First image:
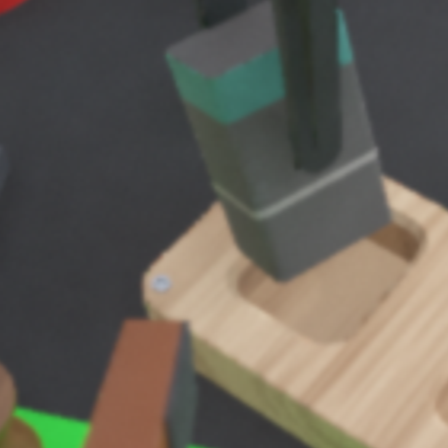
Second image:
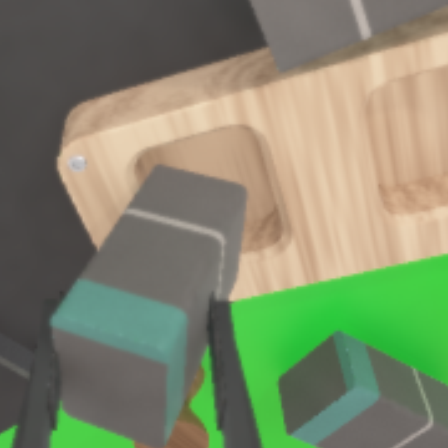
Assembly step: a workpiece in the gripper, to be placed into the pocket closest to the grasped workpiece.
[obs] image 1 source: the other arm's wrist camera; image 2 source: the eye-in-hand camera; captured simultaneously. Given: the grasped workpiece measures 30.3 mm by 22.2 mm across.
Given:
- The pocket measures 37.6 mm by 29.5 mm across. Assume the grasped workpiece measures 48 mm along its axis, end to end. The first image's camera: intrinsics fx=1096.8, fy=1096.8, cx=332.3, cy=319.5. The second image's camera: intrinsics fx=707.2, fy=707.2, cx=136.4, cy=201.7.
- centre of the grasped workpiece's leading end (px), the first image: (313, 233)
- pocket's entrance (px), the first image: (328, 259)
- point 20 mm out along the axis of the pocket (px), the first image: (326, 201)
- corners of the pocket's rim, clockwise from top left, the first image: (325, 178), (429, 235), (331, 349), (223, 282)
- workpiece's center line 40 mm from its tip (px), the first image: (263, 71)
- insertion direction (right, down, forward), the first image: [0.01, 0.56, 0.83]
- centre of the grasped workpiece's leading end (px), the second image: (196, 225)
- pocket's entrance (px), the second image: (211, 206)
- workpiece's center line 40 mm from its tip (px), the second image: (128, 352)
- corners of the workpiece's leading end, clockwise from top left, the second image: (152, 162), (248, 185), (236, 285), (151, 260)
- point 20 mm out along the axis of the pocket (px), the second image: (217, 264)
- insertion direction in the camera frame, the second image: [0.02, -0.61, 0.79]
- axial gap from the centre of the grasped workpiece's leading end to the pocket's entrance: 5.9 mm
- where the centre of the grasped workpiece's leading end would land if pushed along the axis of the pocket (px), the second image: (195, 210)
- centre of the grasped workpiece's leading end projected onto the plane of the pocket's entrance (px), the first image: (314, 249)
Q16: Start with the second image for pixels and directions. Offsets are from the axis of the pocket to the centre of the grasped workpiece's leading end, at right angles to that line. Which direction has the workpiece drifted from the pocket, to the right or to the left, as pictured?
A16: It has drifted to the left.
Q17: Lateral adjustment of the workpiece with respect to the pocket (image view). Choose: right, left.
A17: Right
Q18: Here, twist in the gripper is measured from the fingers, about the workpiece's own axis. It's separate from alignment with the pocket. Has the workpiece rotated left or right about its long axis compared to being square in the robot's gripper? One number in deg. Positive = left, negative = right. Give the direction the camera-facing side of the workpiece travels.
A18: 0
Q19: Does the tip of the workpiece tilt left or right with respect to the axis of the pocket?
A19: right
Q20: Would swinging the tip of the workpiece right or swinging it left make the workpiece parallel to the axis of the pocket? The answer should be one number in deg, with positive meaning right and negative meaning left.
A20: -22
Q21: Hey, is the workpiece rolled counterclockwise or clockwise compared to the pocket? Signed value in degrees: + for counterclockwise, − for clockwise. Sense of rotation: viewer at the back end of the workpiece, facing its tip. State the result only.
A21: -19
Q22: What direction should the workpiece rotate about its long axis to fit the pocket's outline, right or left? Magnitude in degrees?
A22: left, 19°
